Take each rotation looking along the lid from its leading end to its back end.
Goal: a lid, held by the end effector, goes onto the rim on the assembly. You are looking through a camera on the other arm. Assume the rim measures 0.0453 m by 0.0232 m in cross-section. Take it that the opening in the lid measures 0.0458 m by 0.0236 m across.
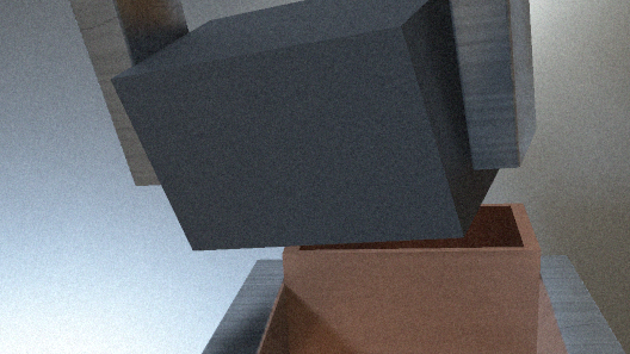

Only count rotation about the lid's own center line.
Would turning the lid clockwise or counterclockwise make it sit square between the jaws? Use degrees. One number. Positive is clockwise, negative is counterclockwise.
5

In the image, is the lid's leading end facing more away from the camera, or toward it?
away
